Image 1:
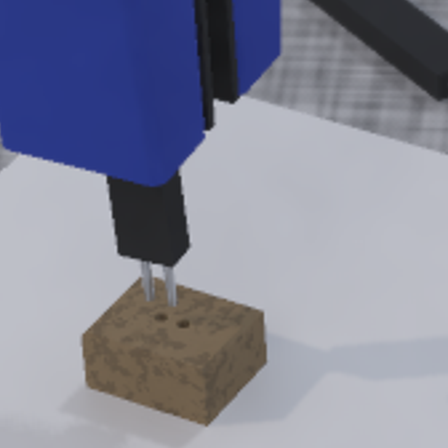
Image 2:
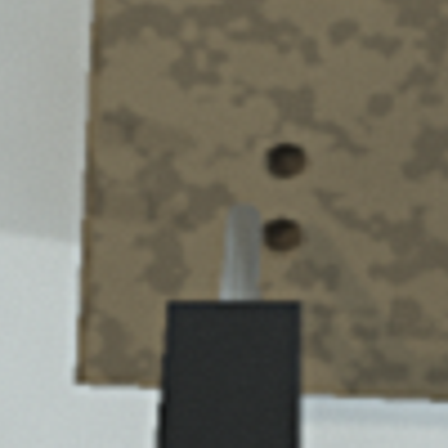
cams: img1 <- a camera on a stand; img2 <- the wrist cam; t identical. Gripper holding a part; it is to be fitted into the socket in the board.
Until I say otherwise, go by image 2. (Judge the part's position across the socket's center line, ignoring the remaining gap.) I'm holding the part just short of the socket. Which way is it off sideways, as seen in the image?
Left.
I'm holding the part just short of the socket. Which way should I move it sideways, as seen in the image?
Right.
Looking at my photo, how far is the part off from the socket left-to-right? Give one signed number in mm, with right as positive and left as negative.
-1.1 mm
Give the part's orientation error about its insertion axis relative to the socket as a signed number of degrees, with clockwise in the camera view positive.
-4°
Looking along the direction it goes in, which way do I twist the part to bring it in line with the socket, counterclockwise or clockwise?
Twist it 4° clockwise.
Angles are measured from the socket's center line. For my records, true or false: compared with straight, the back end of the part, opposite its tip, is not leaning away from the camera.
True
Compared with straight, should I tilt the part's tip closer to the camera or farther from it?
Closer to the camera.
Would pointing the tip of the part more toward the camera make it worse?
No
